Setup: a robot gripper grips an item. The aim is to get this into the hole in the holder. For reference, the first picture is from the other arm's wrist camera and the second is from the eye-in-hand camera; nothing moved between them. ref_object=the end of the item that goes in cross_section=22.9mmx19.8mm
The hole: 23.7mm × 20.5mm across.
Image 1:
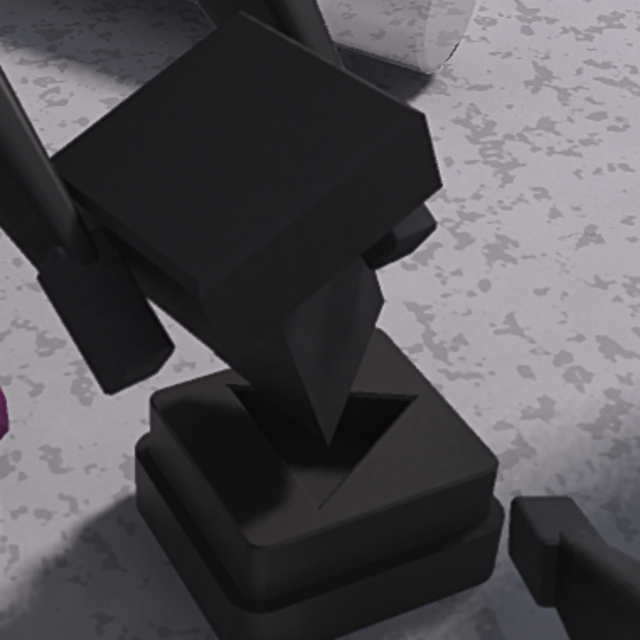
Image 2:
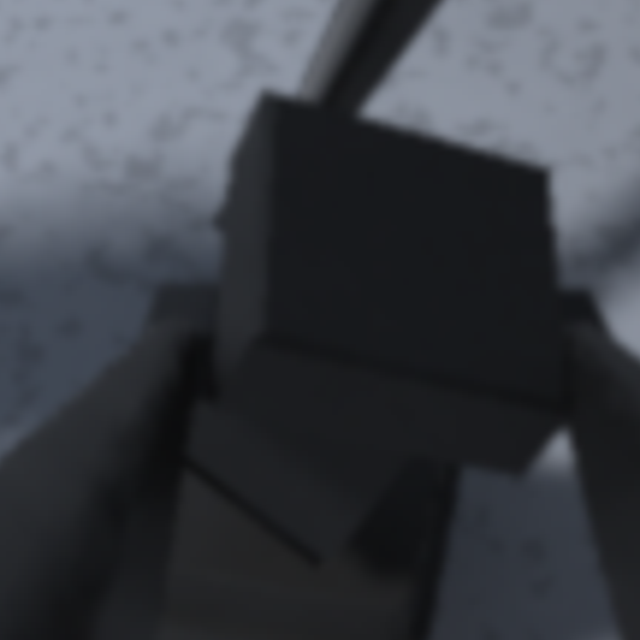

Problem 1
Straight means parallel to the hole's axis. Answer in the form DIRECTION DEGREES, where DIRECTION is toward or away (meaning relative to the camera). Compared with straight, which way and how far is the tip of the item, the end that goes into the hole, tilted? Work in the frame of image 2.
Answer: away 3.9
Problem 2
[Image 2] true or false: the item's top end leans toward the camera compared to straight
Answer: true
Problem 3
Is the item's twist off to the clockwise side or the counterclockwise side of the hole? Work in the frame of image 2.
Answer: counterclockwise
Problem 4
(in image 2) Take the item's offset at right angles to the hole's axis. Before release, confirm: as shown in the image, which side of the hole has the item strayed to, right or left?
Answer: Left
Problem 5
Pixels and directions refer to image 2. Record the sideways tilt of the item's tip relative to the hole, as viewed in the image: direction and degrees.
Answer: Left, 19.8°
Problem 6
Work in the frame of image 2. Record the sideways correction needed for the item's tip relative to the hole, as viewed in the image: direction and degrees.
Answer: Right, 19.8°
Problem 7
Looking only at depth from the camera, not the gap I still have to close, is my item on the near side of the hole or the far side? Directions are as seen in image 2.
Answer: It's on the near side.
